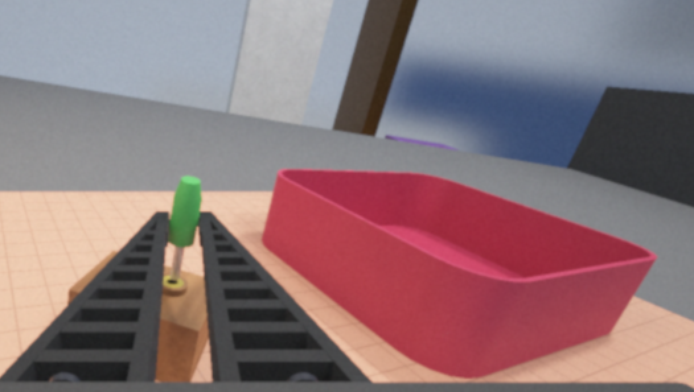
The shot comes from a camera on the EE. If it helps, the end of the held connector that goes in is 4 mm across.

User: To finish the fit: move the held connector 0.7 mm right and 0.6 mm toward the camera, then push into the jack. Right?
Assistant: Not yet. That move goes the wrong way. Swing the held connector's rear end 5 deg away from the camera, pivoting on its tip. Shift the held connector 0.7 mm left and 0.6 mm toward the camera. Then guide it straight in.
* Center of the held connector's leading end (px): (174,278)
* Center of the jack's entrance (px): (172,281)
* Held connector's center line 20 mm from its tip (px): (181,236)
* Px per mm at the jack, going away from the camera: 1.3
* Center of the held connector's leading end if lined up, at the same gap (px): (172,278)
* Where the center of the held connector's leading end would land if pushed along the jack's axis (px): (174,281)
